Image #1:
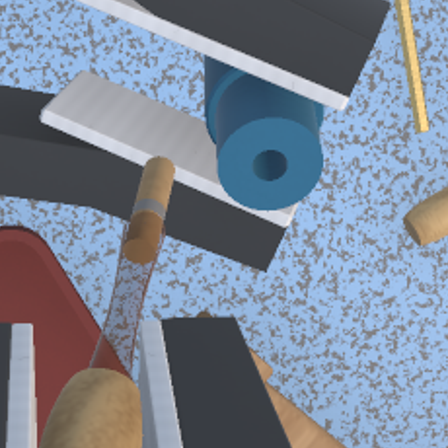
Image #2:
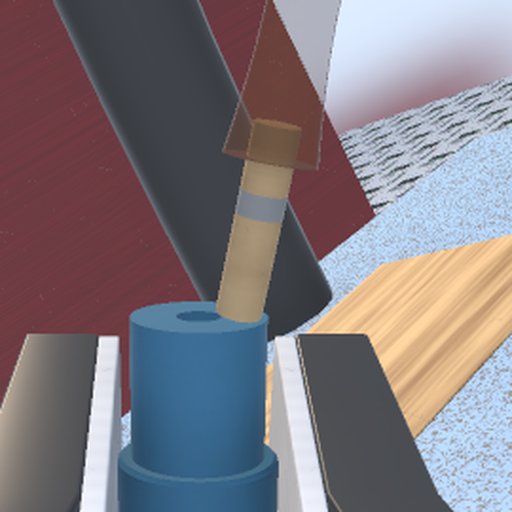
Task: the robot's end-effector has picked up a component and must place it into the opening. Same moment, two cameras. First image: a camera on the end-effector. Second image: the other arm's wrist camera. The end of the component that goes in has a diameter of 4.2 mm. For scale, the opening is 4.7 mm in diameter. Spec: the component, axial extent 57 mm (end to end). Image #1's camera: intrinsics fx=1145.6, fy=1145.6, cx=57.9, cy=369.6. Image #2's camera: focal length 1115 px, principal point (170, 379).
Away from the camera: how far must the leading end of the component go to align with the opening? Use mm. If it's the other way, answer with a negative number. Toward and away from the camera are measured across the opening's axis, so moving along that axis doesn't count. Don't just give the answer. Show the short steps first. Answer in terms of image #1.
Image #1: leading end at (160, 168), opening at (269, 165)
Image #2: leading end at (238, 315), opening at (198, 316)
Let g be the gap along the axis, d the offset away from image #1's camera, and s the offset to the right in image #1
s ≈ -14.6 mm
In image #1 it looks -1.6 mm out along the axis: 0.49 g + 0.87 d + 0.08 s = -1.6
In image #2 it looks 0.1 mm out along the axis: 0.97 g + 0.09 d + 0.21 s = 0.1
Solving: g = 3.5 mm, d = -2.5 mm
So: 2.5
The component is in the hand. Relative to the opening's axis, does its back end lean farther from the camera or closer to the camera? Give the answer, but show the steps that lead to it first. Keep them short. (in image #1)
Leading end at (160, 168)
30 mm back along its center line: (121, 325)
If it were straight, that would be at (154, 298)
The difference has a component of 28.4 px farther from the camera
At about 7.1 px/mm, that's 28.4 / 7.1 = 4.0 mm
Its back end leans asin(4.0 / 30) = 8° that way, so its leading end points closer to the camera
So: farther
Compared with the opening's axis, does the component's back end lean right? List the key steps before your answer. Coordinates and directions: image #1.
Leading end at (160, 168)
30 mm back along its center line: (121, 325)
If it were straight, that would be at (154, 298)
The difference has a component of 35.7 px left
At about 8.73 px/mm, that's 35.7 / 8.73 = 4.1 mm
Its back end leans asin(4.1 / 30) = 8° that way, so its leading end points right
So: no
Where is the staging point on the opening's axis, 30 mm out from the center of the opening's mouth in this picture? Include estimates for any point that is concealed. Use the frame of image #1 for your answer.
(283, 293)
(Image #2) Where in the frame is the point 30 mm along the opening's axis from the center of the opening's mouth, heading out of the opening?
(201, 7)
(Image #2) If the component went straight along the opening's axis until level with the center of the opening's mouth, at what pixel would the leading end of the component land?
(237, 353)
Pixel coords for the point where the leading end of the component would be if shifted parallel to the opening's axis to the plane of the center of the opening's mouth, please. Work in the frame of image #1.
(160, 155)
